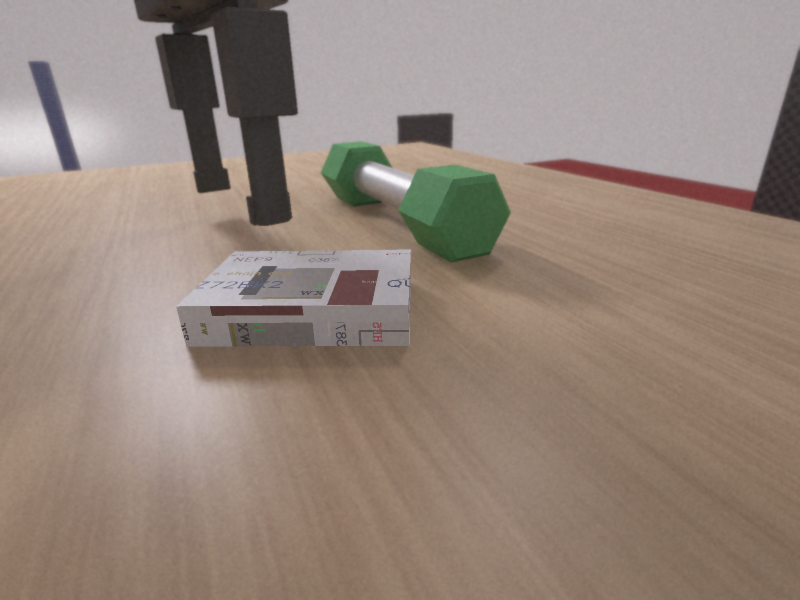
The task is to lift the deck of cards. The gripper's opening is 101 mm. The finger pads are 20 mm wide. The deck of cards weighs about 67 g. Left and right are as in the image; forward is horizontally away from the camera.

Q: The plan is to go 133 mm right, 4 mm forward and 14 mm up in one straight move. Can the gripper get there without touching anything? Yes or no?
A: No
